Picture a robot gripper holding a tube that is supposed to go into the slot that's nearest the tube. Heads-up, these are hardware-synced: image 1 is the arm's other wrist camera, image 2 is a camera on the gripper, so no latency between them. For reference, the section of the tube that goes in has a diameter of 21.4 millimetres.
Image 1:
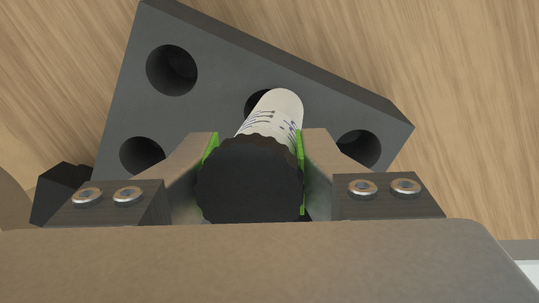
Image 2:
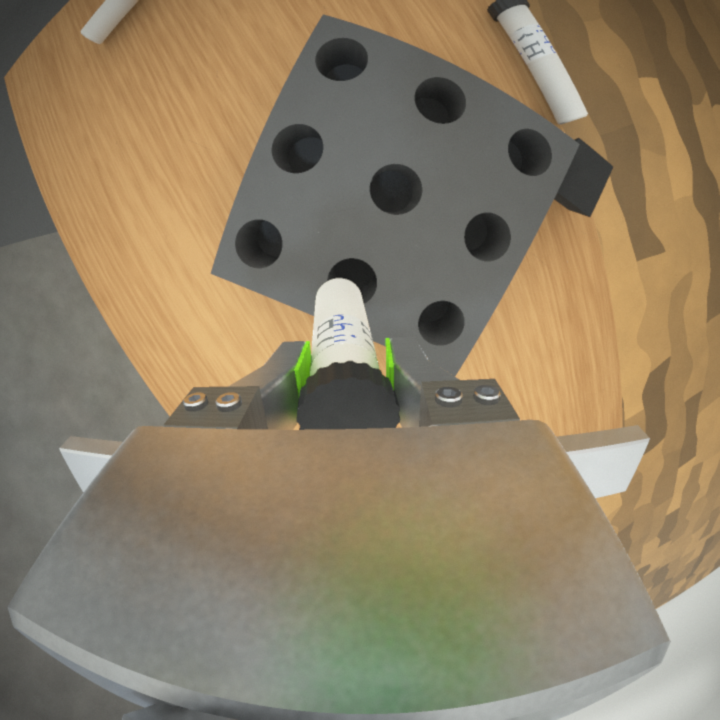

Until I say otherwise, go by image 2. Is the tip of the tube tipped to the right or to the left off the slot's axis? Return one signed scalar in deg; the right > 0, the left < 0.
-6
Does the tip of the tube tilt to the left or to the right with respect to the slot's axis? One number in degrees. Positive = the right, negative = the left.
-6
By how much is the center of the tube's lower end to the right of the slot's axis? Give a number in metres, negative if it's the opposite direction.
-0.006
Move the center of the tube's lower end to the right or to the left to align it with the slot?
Right
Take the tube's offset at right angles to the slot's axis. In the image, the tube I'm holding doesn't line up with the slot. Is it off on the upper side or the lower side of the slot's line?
lower
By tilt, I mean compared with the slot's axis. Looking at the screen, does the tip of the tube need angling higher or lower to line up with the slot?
Lower
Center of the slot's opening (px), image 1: (268, 113)
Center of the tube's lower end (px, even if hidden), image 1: (280, 110)
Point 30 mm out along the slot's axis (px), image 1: (267, 136)
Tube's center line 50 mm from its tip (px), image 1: (266, 145)
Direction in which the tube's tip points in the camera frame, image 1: [0.12, -0.34, 0.93]
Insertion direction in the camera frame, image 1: [0.02, -0.43, 0.90]
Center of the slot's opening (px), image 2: (352, 282)
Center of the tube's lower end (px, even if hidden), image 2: (338, 299)
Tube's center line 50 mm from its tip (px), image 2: (343, 351)
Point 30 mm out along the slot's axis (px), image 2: (349, 298)
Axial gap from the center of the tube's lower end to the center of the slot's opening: 0.012 m
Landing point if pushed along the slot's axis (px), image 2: (340, 293)
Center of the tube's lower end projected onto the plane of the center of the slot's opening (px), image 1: (280, 103)
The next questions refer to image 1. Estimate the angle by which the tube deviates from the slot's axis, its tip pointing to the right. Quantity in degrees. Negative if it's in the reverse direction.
6
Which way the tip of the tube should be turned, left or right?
It should be turned to the left.
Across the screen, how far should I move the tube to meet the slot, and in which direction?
6 mm to the left
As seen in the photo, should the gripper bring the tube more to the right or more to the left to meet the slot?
It should bring it more to the left.
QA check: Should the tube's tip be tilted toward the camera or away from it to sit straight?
The tip should be tilted 5° toward the camera.
